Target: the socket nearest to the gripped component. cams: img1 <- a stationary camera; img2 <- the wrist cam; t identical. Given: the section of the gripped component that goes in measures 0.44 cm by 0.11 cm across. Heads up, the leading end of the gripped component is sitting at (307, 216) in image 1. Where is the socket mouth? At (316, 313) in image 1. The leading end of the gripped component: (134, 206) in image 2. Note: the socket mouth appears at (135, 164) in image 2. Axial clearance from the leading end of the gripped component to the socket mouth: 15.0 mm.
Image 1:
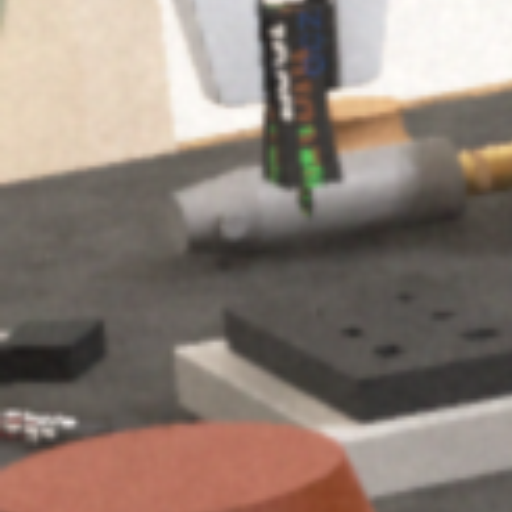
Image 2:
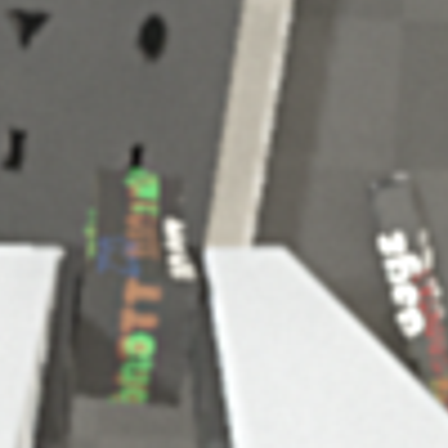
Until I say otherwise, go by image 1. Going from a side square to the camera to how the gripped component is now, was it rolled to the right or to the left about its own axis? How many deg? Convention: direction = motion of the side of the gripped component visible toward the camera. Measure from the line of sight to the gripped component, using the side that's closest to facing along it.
Can't tell exactly from this view: somewhere between 33.0 degrees left and 32.0 degrees right. I'd look again from closer, or from another side.

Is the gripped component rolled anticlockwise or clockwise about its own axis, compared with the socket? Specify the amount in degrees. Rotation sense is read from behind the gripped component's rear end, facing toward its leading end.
Can't tell exactly from this view: somewhere between 5.0 degrees clockwise and 24.0 degrees anticlockwise. A closer look or another angle would help.

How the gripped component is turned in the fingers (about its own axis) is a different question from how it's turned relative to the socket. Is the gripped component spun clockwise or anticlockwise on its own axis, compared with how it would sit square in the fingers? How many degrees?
Can't tell exactly from this view: somewhere between 25.0 degrees clockwise and 4.0 degrees anticlockwise. A closer look or another angle would help.
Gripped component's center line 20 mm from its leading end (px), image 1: (293, 84)
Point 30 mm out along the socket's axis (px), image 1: (295, 118)
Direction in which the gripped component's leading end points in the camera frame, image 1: [0.04, 0.97, 0.24]
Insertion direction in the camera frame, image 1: [0.04, 0.97, 0.24]
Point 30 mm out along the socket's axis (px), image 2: (135, 260)
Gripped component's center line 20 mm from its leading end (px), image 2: (133, 281)
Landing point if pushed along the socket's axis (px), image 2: (134, 164)
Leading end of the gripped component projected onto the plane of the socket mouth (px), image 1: (317, 313)

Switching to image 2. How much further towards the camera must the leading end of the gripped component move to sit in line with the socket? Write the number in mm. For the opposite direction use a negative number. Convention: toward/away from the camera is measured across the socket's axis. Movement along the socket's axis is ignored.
0.0
